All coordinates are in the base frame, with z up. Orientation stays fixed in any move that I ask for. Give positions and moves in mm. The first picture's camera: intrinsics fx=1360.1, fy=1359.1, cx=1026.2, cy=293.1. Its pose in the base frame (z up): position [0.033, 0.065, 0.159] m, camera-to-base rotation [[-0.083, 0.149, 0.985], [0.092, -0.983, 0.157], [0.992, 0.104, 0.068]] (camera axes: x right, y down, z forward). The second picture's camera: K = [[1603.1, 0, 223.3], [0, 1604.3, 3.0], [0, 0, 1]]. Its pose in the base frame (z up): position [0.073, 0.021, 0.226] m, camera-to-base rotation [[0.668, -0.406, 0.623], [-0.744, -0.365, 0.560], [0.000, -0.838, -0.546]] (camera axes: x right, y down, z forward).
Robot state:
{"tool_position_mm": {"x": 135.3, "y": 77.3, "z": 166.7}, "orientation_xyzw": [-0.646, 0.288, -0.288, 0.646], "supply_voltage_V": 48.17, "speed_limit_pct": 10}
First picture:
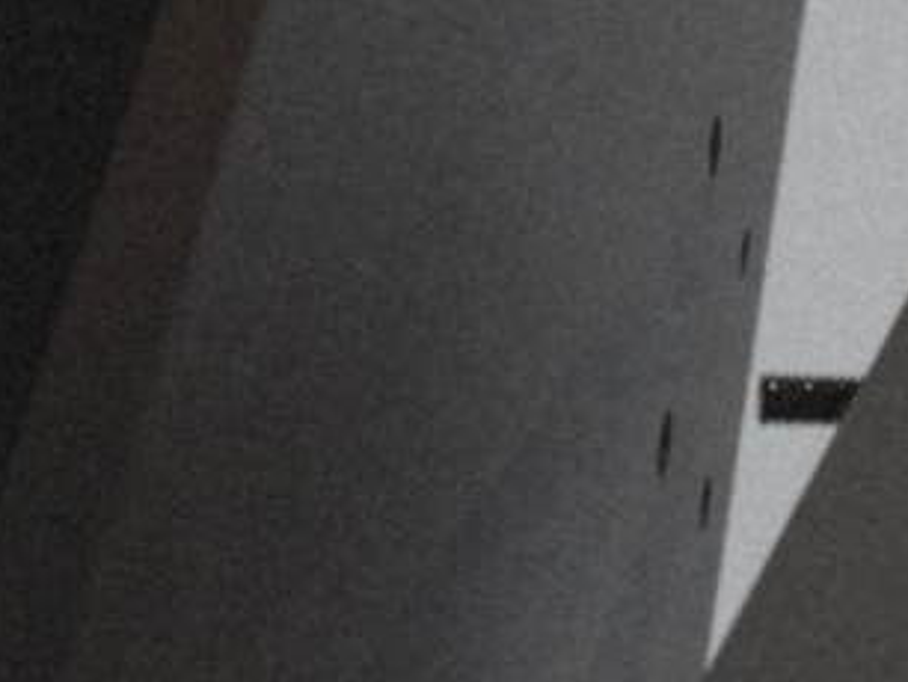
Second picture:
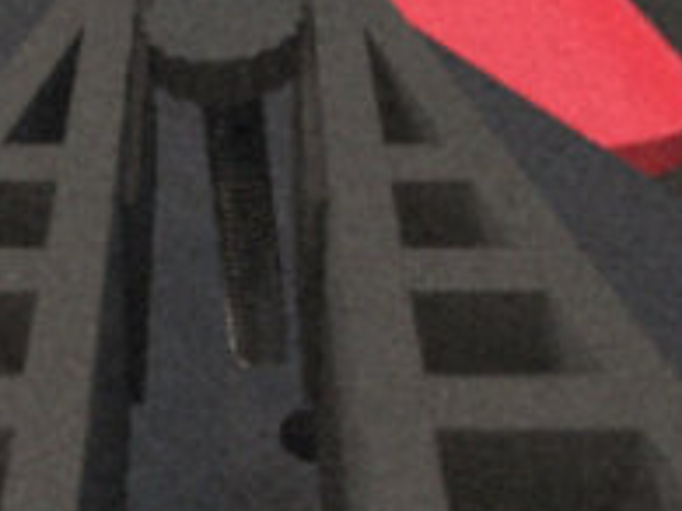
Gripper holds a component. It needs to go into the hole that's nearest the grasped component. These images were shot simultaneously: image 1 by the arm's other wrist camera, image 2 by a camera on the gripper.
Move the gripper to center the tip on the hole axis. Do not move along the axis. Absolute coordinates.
{"x": 136.8, "y": 73.5, "z": 166.7}
